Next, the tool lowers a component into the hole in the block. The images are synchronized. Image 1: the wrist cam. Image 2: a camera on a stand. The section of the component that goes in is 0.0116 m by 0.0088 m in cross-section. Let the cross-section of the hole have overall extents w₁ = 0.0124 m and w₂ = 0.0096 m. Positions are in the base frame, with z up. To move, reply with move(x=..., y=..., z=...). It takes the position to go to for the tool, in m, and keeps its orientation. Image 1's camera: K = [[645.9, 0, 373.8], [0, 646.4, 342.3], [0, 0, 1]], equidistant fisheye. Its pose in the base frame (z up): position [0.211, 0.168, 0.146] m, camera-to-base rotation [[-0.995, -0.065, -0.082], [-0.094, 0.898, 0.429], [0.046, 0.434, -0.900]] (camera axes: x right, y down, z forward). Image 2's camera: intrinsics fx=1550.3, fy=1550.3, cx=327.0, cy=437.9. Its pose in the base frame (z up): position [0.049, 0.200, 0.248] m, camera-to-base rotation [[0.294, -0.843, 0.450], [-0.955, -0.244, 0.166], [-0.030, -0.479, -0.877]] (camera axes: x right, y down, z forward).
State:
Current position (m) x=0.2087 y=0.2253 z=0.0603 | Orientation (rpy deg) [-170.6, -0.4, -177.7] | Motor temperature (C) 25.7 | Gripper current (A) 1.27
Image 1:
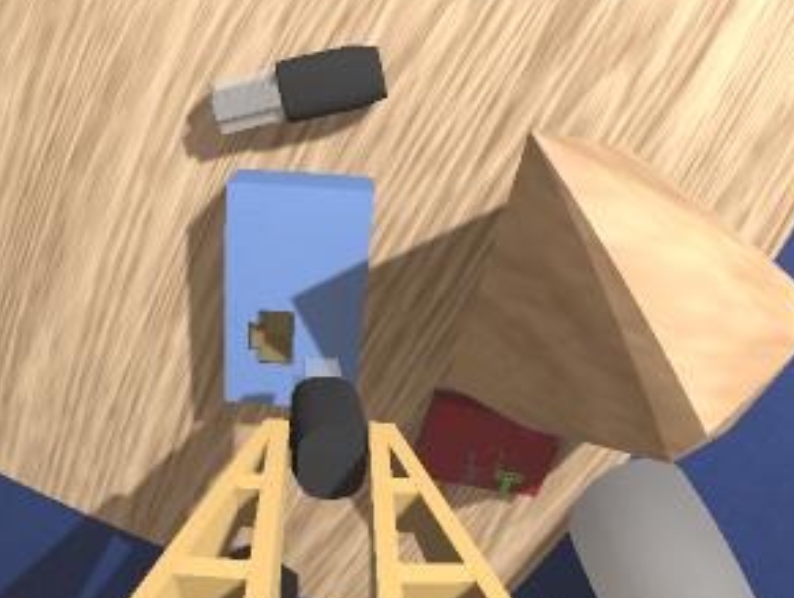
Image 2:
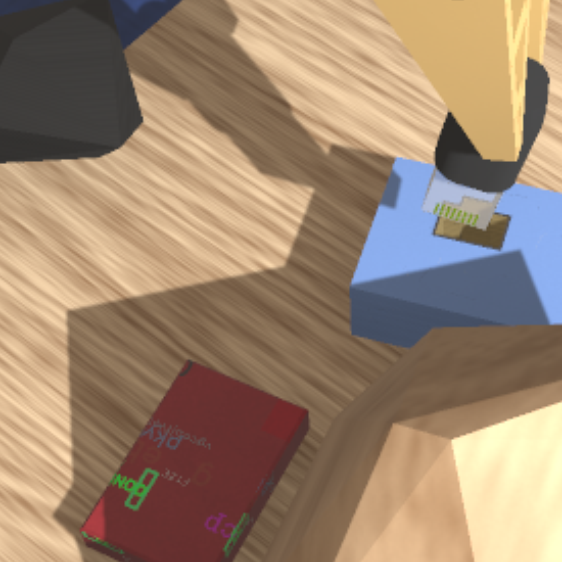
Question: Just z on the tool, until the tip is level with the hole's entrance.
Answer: move(x=0.2087, y=0.2253, z=0.0404)
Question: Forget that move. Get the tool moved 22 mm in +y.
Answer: move(x=0.2087, y=0.2473, z=0.0603)
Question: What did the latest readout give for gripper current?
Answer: 1.27 A
